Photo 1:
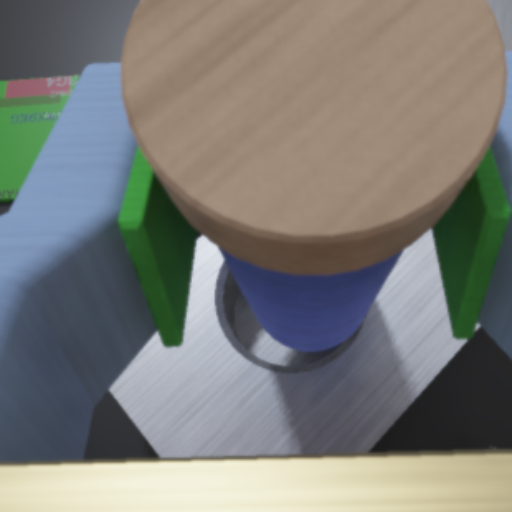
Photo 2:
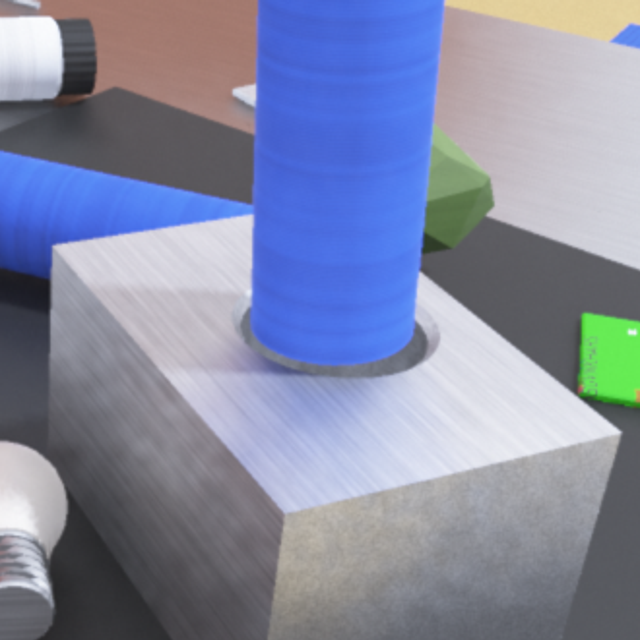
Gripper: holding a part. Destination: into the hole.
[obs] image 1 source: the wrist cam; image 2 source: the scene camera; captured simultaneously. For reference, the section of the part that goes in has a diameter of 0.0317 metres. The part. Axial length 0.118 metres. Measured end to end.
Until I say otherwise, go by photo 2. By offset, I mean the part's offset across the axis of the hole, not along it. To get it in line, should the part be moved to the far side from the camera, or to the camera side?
To the far side from the camera, 5 mm.
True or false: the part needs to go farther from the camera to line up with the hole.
True
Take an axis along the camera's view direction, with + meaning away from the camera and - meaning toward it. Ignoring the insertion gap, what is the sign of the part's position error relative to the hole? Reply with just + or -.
-
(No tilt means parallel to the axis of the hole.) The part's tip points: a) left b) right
b
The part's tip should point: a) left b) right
a
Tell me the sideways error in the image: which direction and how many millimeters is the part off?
Left, 1 mm
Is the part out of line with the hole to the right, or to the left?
left
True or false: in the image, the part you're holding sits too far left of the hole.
True
